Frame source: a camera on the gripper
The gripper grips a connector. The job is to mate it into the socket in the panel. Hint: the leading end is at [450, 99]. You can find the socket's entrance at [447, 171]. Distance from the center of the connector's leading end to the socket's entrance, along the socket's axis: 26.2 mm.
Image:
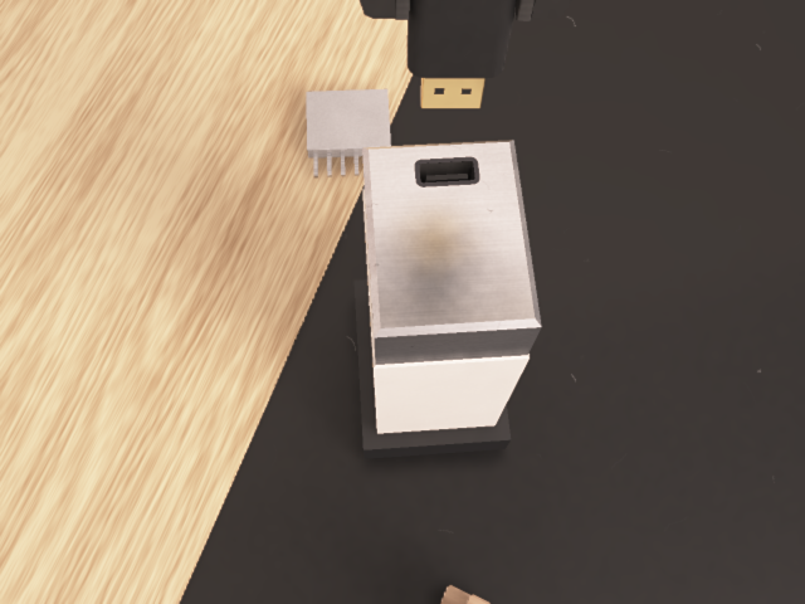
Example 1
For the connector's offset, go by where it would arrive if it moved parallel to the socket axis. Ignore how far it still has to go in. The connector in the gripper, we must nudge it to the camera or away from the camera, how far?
To the camera, 0.7 mm.

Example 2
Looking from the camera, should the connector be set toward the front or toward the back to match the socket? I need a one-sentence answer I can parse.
It should be set toward the front.

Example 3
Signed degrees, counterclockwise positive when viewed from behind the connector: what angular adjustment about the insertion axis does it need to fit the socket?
+4

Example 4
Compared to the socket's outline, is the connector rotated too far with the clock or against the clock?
with

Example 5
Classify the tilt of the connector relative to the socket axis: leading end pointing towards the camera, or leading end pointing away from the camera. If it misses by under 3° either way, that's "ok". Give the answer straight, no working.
ok

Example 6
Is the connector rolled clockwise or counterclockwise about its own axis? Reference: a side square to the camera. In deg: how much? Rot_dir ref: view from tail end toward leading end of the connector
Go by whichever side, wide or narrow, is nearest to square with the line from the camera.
counterclockwise, 7°

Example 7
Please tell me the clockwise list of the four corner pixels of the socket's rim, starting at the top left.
[418, 163], [473, 160], [475, 180], [420, 183]

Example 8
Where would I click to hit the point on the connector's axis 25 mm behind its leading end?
[460, 11]

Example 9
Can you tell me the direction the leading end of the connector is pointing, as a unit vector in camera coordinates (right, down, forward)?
[-0.02, 0.38, 0.92]

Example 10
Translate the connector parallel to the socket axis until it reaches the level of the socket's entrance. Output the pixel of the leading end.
[442, 168]
